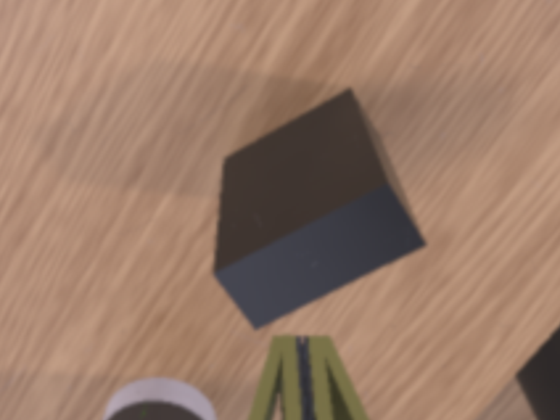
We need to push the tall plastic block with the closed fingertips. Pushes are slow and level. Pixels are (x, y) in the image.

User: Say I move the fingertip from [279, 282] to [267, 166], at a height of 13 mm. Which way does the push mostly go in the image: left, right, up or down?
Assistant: up

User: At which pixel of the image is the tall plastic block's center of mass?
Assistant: [308, 194]

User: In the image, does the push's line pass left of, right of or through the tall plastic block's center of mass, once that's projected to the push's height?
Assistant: Left of it

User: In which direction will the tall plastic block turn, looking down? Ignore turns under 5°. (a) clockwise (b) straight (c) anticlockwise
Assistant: a
